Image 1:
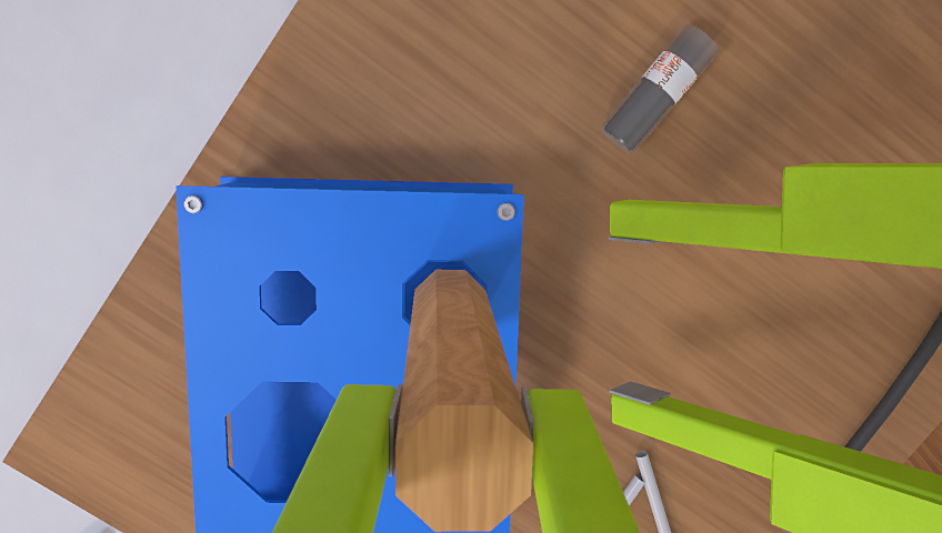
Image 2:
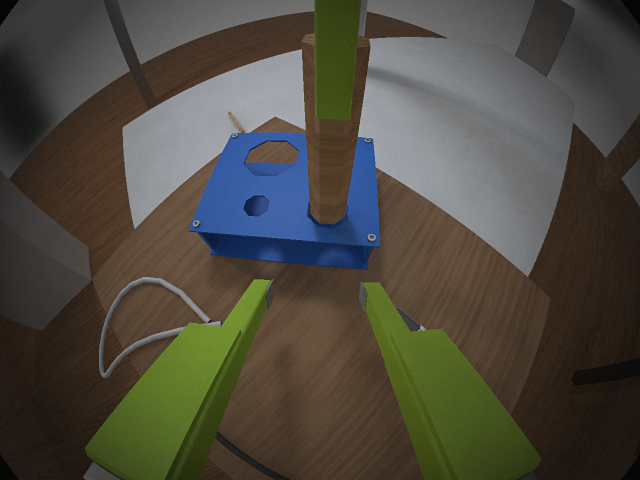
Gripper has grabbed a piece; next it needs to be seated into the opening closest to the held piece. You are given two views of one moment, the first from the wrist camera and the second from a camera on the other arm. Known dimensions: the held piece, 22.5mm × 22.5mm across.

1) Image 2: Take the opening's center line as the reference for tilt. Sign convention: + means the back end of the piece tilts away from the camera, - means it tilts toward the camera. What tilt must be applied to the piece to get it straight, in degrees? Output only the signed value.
+2
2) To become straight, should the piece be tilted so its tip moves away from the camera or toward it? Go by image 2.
It should be tilted so its tip moves toward the camera.
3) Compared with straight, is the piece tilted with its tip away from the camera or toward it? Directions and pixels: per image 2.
It's tilted with its tip away from the camera.
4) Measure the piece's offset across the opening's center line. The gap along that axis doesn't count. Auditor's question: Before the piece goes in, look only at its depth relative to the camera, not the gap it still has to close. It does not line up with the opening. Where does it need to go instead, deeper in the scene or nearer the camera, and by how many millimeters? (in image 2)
Deeper in the scene, 1.9 mm
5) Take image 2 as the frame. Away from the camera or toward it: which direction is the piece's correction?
Away from the camera.
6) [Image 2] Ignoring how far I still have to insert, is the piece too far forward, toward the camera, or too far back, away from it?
It's too far forward.
